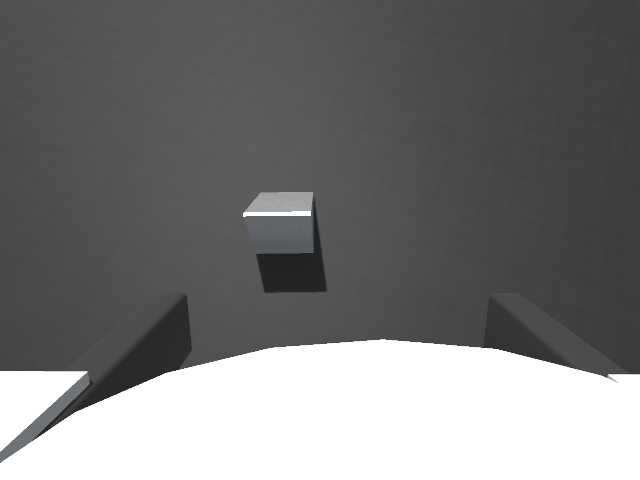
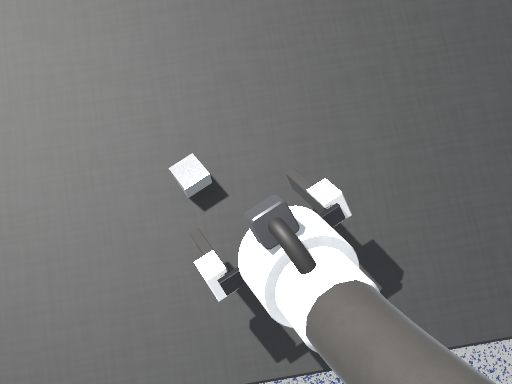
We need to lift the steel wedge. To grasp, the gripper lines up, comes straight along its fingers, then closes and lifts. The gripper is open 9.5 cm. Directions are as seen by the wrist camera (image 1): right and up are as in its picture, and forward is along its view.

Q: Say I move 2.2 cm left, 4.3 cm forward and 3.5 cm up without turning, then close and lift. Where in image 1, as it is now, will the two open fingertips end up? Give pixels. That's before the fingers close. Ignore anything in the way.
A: (175, 220) and (389, 220)

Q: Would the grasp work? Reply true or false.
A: true

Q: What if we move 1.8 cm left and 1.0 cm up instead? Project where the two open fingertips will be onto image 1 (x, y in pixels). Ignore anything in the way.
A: (136, 291) and (428, 292)

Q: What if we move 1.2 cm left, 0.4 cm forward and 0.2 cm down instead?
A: (159, 323) and (442, 324)
